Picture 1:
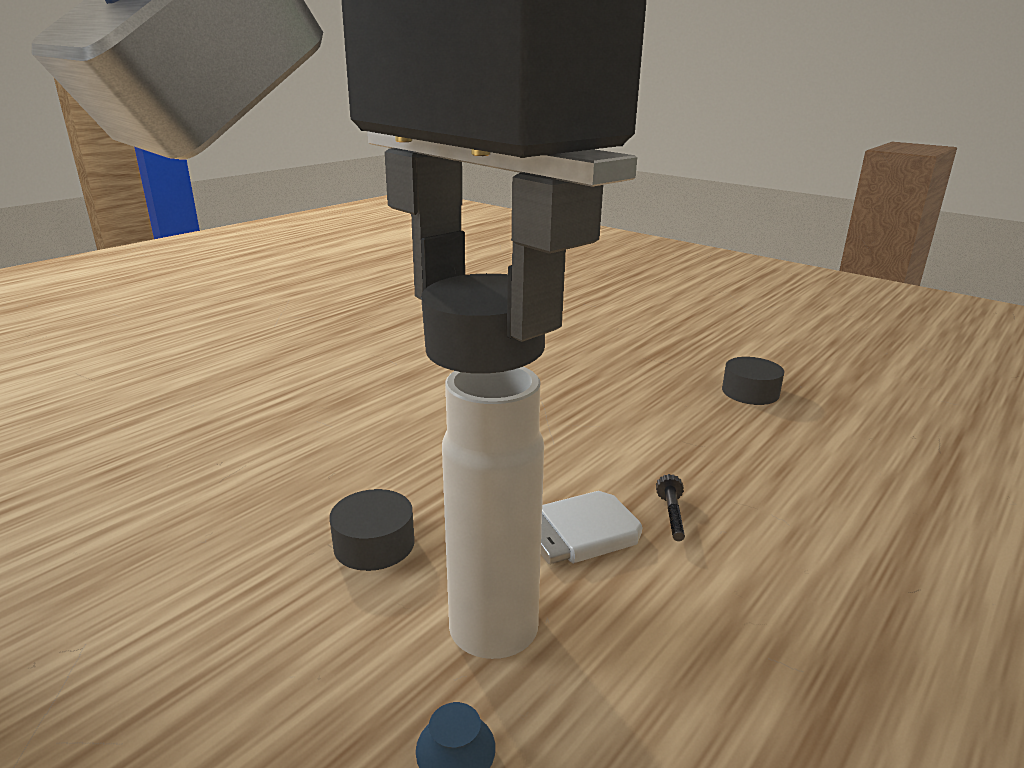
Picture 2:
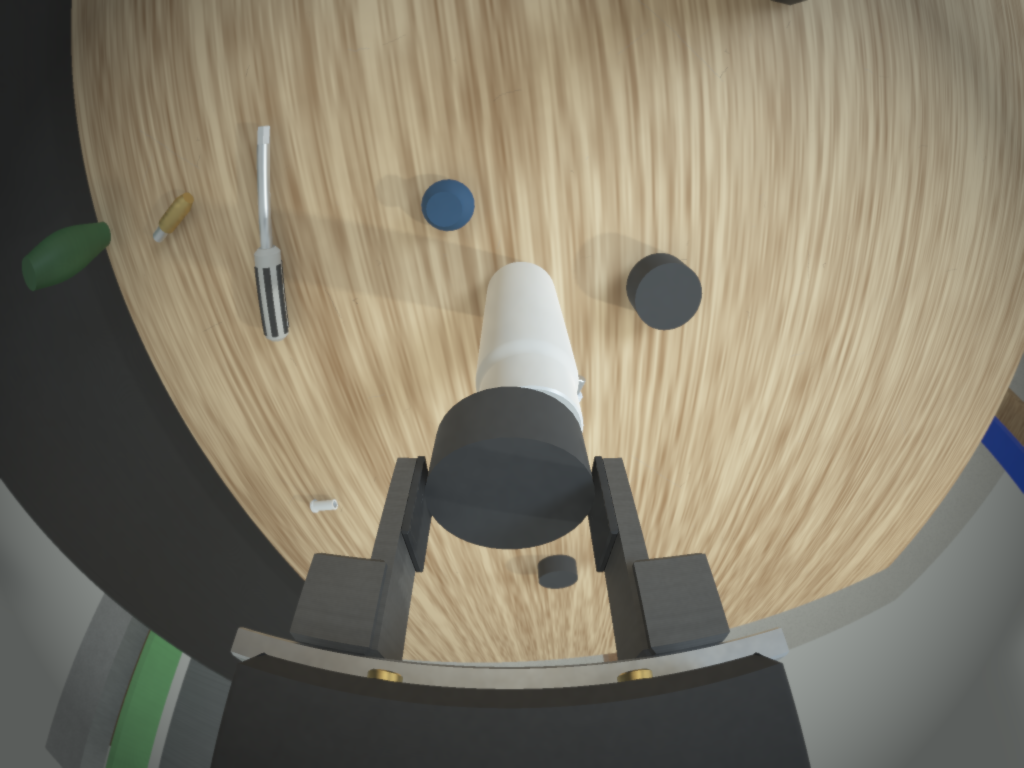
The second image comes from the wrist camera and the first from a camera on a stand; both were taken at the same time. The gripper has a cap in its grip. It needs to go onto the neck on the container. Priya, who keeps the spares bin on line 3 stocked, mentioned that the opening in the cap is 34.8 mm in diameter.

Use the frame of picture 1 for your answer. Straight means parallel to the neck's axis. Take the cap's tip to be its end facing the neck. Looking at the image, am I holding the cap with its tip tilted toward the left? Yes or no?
No
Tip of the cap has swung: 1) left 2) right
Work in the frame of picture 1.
2
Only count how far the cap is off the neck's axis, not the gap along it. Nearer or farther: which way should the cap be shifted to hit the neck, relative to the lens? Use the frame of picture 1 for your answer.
Farther
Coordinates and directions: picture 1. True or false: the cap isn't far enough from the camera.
True
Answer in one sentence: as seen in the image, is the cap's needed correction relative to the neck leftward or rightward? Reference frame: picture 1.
Its needed correction is rightward.
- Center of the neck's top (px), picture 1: [492, 380]
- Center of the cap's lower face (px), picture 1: [485, 347]
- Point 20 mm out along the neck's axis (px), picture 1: [492, 327]
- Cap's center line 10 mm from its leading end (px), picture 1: [484, 319]
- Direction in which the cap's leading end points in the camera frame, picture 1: [0.02, 0.89, 0.46]
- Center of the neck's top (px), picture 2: [530, 431]
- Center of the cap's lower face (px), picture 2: [509, 447]
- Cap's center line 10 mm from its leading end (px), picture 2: [509, 474]
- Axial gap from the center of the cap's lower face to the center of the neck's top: 17.0 mm
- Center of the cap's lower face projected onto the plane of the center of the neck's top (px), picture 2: [509, 408]
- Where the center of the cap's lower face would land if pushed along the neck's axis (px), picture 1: [485, 394]
